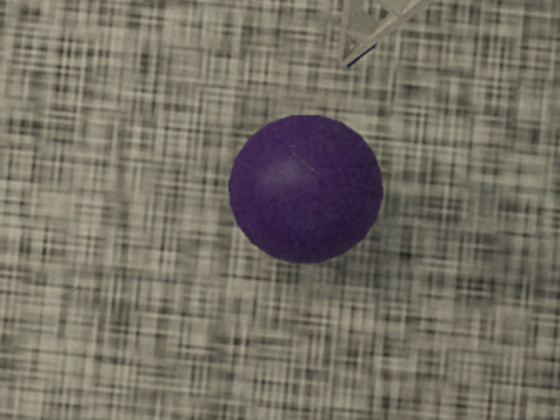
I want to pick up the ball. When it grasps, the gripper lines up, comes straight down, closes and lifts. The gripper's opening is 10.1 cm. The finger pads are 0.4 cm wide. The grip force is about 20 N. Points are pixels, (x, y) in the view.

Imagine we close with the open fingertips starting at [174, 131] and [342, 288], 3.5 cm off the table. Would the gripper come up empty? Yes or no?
Yes
